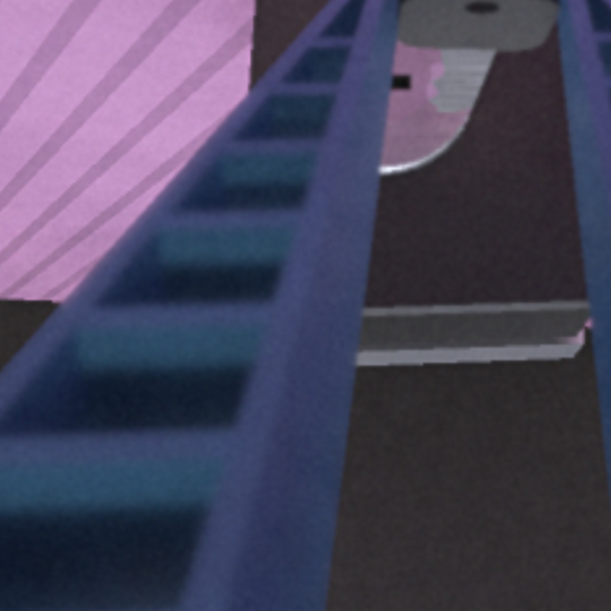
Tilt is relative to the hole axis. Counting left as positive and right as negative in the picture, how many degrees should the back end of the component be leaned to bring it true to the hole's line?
5.2°

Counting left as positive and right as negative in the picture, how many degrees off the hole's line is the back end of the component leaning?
-5.2°

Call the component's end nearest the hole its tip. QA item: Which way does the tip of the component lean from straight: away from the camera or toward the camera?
The tip leans 1.9° away from the camera.

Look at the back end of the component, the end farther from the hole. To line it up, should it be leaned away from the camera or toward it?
Away

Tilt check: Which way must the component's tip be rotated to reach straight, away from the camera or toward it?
The tip must be rotated 1.9° toward the camera.

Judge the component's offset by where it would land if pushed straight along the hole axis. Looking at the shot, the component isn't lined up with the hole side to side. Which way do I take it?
Left

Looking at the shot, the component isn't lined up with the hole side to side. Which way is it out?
Right

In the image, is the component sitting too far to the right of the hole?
Yes

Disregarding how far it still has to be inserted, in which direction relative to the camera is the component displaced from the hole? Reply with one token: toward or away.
toward

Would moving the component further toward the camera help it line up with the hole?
No
